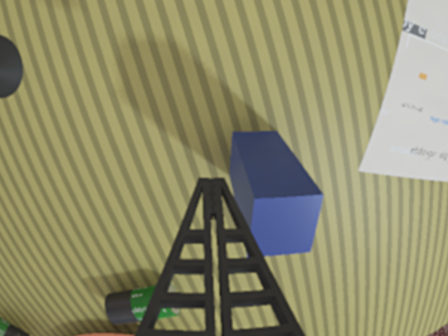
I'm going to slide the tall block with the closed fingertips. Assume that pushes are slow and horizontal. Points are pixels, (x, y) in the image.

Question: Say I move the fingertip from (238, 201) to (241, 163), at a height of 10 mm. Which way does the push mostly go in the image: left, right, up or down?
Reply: up

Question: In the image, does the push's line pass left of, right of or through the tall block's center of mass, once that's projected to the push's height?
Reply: Left of it

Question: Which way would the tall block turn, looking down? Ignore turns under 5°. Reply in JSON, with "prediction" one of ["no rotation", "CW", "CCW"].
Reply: {"prediction": "CW"}
